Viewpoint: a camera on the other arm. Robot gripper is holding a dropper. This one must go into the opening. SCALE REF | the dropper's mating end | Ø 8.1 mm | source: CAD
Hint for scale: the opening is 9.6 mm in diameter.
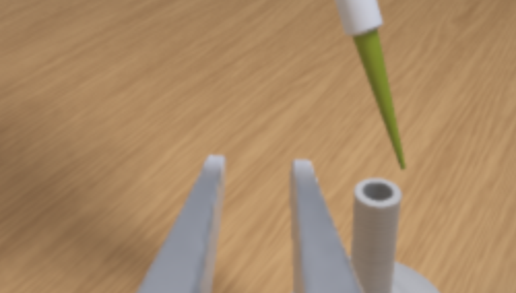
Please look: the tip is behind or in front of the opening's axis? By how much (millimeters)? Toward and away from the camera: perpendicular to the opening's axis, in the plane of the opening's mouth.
behind, 9 mm

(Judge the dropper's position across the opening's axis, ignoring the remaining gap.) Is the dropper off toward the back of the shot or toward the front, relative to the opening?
Toward the back

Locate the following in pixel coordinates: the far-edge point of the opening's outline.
(378, 182)

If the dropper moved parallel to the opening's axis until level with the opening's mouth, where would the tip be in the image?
(402, 176)

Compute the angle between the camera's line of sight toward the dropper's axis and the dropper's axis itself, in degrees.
71.9°

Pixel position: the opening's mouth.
(377, 191)

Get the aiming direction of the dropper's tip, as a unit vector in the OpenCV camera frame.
[0.30, 0.94, 0.14]

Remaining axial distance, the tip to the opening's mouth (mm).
3 mm

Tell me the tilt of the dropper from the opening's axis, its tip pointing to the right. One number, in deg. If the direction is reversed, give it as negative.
19.6

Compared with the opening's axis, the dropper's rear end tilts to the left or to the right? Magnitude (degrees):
left, 19.6°

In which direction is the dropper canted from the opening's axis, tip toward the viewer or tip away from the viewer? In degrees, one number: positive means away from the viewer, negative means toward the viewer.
-16.4

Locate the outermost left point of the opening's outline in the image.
(362, 189)

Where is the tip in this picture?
(403, 168)

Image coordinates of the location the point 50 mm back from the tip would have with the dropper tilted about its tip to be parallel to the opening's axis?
(417, 25)
